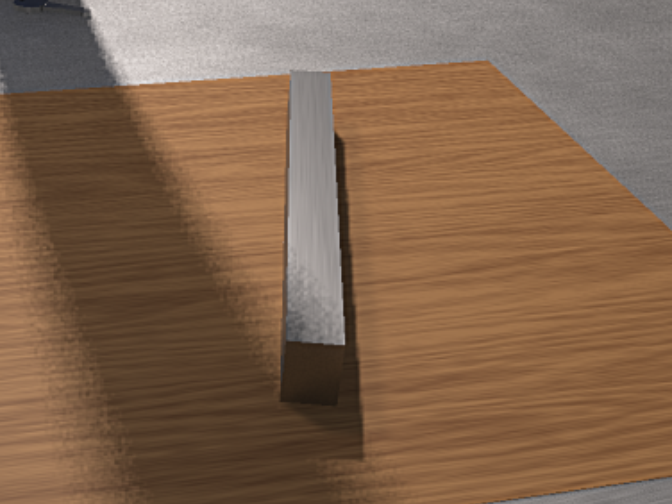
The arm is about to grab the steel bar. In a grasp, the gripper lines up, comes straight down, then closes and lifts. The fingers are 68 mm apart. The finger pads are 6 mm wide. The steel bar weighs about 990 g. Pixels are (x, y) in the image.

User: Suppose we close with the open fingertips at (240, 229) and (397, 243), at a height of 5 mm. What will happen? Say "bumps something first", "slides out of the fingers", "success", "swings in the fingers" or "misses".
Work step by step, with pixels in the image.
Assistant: Way in: clear.
The fingers overlap it by 23 mm from their tips.
Width at the pads: 20 mm
Once gripped, the pads press on it head-on.
Weight: about 990 g
Center of mass: (309, 207), 8 mm horizontally from the middle of where it's gripped
The pads can hold that.
Answer: success
